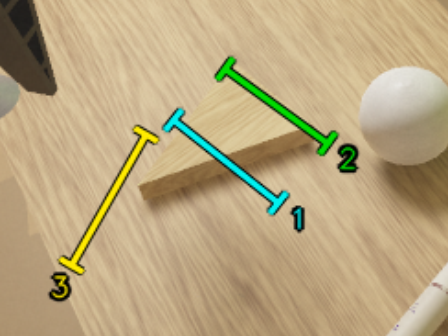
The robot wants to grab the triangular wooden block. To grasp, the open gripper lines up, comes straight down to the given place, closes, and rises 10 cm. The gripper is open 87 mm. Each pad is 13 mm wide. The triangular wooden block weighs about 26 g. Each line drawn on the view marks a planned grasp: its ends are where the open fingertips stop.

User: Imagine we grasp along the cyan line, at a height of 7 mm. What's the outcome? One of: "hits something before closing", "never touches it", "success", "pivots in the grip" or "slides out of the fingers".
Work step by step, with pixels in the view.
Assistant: Open fingertips: (173, 120) and (278, 202)
Way in: clear.
The fingers overlap it by 6 mm from their tips.
Width at the pads: 36 mm
Once gripped, the pads press on it about 20° from head-on.
Weight: about 26 g
Center of mass: (230, 129), 17 mm horizontally from the middle of where it's gripped
The pads can hold that.
Answer: success
